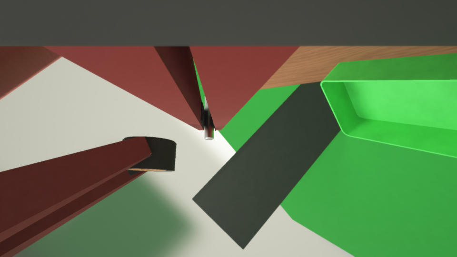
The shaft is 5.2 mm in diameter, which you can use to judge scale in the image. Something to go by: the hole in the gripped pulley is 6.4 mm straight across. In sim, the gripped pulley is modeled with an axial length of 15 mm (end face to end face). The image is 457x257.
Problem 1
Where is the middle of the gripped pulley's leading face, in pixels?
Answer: (150, 140)
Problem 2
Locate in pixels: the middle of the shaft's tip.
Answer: (208, 139)
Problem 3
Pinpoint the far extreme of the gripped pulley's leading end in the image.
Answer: (152, 144)
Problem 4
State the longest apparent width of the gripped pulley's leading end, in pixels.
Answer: 54 px
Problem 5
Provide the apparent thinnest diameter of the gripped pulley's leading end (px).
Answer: 8 px
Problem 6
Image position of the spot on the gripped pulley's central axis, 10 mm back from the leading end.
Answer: (148, 160)
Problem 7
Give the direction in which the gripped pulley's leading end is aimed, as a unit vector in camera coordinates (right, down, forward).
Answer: [0.02, -0.97, 0.22]
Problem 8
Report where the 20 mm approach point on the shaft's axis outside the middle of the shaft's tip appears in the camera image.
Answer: (208, 178)
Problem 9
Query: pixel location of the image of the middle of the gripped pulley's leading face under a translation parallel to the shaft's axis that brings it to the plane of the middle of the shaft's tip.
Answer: (150, 139)
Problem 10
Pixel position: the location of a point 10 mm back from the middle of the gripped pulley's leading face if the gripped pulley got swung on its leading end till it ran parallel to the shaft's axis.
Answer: (148, 160)
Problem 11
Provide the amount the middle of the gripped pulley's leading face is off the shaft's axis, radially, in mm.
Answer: 30.3 mm
